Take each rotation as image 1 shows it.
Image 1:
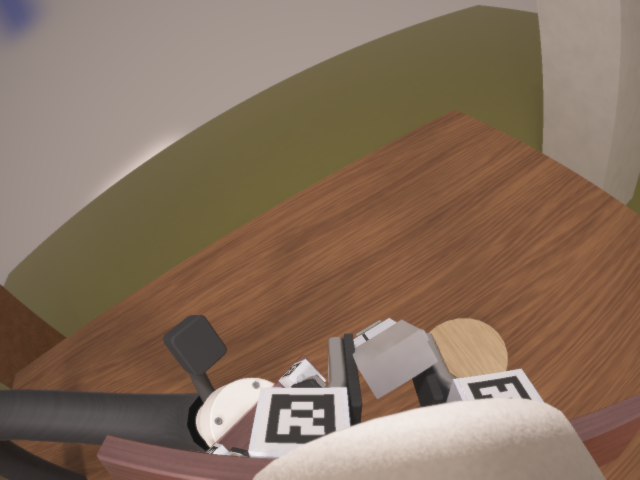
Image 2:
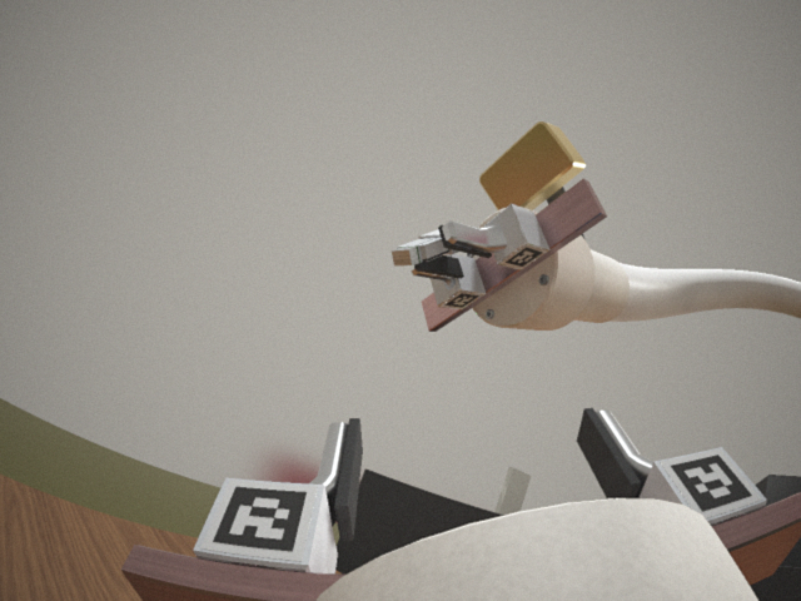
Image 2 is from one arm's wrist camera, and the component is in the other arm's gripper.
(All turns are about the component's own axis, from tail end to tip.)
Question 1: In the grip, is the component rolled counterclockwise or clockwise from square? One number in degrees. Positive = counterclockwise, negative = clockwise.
+30
